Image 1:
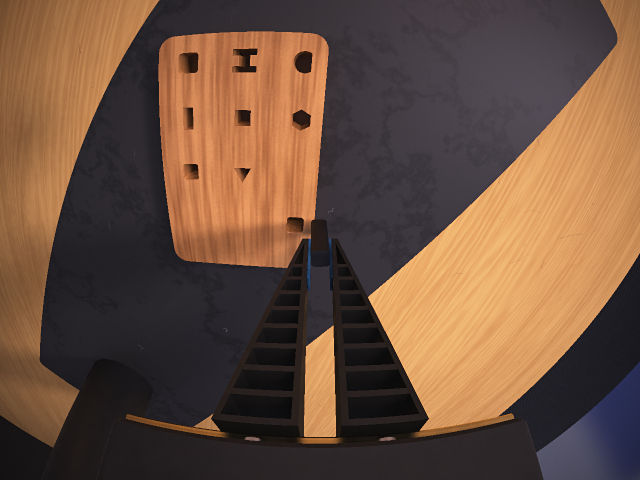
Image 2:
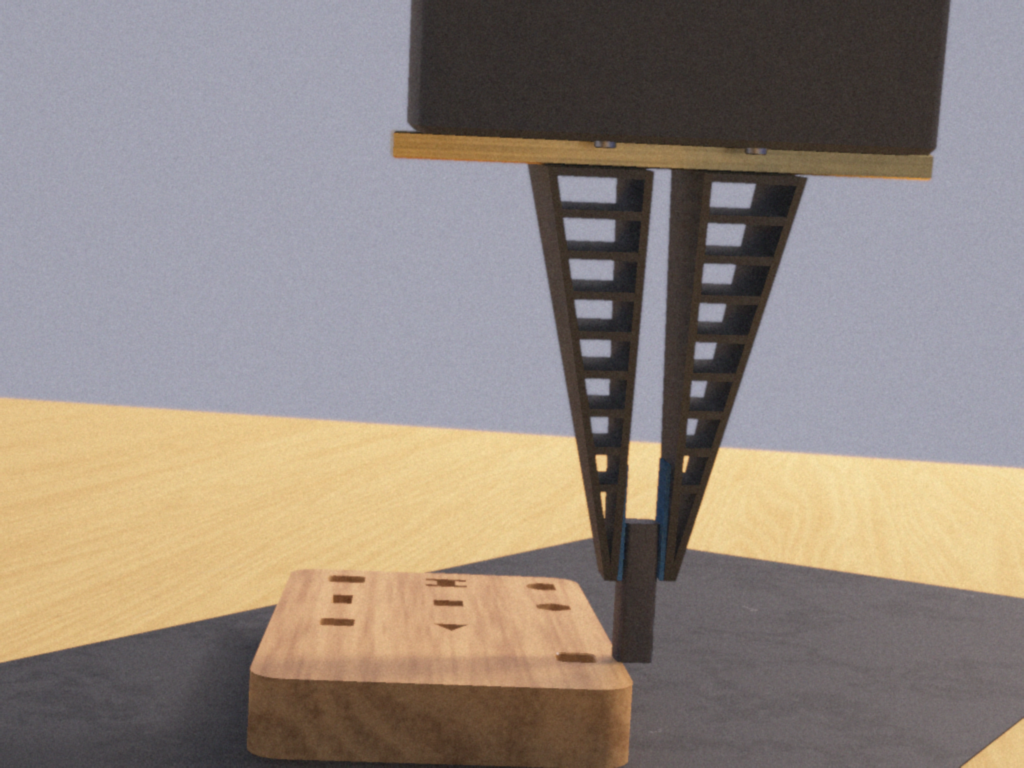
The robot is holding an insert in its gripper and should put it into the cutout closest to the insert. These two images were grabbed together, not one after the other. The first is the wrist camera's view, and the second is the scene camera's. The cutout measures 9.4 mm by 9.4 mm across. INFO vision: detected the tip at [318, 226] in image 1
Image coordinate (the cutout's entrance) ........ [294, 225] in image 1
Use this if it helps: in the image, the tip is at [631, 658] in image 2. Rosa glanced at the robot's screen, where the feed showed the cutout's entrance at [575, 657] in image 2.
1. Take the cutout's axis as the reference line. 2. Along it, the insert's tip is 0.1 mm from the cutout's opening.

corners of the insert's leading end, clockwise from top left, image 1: [311, 219], [326, 219], [326, 233], [311, 233]
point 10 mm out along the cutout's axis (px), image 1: [294, 233]
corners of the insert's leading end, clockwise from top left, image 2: [610, 654], [645, 654], [653, 663], [617, 662]
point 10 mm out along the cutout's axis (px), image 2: [578, 616]
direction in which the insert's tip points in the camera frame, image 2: [-0.05, 1.00, 0.06]
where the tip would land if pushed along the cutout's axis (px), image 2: [631, 659]
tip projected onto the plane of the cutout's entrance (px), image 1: [318, 226]
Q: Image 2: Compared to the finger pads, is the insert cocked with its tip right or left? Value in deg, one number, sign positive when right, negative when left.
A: -1
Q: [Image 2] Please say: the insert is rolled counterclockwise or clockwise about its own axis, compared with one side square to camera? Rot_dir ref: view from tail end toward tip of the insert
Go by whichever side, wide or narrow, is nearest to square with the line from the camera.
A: counterclockwise
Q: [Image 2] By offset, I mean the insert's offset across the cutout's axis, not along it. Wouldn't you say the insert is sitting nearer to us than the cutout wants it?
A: No
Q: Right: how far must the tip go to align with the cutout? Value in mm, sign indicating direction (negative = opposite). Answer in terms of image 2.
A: -13.4
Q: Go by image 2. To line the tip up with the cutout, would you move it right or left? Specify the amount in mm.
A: left, 13.4 mm
